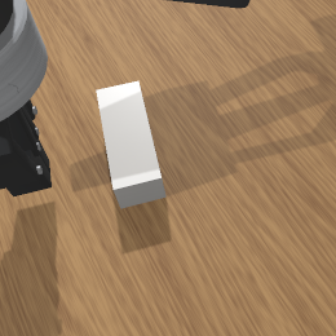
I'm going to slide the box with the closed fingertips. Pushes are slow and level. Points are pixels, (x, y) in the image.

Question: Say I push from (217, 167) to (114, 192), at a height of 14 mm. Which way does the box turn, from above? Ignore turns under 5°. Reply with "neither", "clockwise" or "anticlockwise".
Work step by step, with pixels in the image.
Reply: In the image, it goes mostly left.
The center of mass is at (130, 141).
The push's line passes below the center of mass.
Pushing left, below the center of mass, turns it clockwise.
Answer: clockwise
